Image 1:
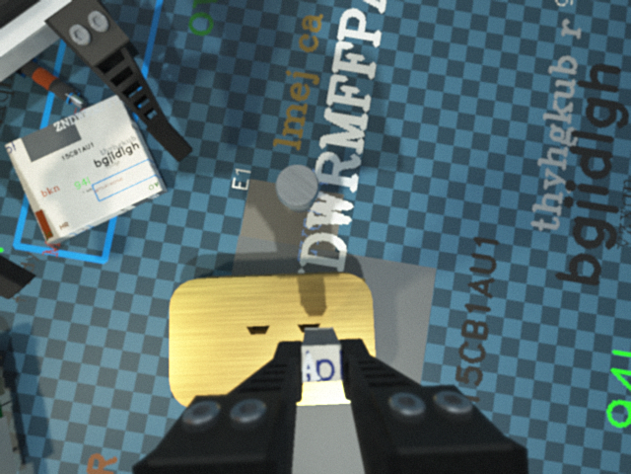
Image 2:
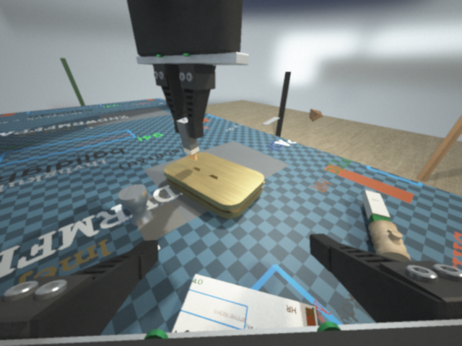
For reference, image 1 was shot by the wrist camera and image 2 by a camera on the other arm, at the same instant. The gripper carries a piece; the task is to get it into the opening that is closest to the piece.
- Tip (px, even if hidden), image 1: [318, 336]
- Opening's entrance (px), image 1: [309, 328]
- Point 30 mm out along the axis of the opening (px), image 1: [308, 349]
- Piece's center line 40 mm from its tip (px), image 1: [321, 360]
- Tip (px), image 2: [193, 158]
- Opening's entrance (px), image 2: [196, 168]
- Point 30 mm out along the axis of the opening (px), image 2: [193, 143]
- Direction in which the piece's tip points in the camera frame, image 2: [0.06, 0.80, 0.60]
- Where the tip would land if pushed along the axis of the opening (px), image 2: [194, 167]
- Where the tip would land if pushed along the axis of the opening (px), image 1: [318, 329]
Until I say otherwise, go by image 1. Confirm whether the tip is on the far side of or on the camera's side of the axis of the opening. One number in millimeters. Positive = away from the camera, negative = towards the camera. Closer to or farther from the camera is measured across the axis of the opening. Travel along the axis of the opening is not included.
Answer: +0.8
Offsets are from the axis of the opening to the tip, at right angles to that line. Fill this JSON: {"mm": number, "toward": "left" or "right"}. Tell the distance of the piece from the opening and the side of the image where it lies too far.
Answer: {"mm": 4.7, "toward": "right"}
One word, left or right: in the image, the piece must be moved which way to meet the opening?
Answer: left
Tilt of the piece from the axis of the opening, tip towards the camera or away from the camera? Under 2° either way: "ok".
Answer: Away
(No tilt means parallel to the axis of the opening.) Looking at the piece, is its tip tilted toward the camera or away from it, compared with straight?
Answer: away
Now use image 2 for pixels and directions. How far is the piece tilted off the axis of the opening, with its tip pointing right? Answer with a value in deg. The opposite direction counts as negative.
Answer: +5
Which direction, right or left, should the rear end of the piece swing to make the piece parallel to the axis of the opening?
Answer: Right
